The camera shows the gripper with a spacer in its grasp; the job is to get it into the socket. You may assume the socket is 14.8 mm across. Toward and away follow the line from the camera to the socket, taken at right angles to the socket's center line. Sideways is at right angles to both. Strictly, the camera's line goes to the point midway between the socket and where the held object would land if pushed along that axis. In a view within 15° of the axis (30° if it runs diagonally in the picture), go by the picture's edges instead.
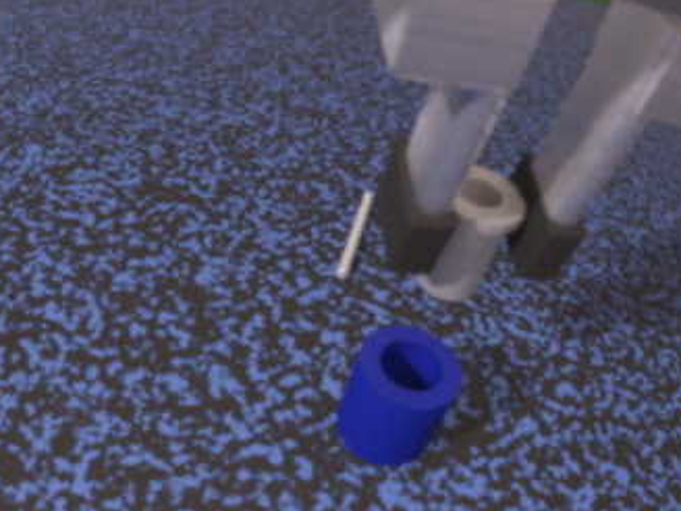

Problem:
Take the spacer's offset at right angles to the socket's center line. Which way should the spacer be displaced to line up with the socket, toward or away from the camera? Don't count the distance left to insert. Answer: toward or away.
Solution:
toward

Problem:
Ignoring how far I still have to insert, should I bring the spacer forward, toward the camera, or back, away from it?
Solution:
I should bring it forward.

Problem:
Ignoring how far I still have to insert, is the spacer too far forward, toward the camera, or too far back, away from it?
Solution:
It's too far back.

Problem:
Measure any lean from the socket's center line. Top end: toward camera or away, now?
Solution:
toward

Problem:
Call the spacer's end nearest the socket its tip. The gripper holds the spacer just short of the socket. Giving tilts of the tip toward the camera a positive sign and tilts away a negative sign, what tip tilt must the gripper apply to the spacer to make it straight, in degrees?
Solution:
+5°
